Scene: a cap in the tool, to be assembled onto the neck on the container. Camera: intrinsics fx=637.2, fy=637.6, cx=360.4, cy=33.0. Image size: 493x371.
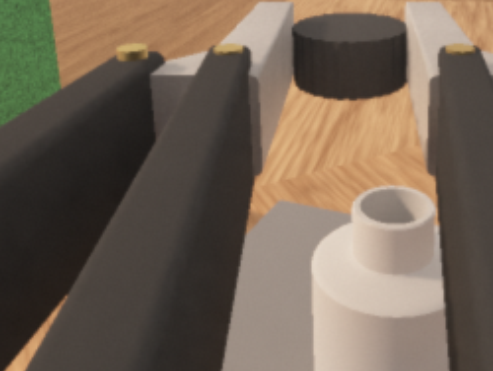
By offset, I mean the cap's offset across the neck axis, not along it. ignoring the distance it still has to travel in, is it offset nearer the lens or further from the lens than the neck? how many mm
further from the lens, 5.2 mm
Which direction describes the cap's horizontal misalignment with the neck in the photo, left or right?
Left
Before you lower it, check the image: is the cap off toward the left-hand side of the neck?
Yes
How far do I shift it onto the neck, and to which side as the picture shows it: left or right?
10.3 mm to the right
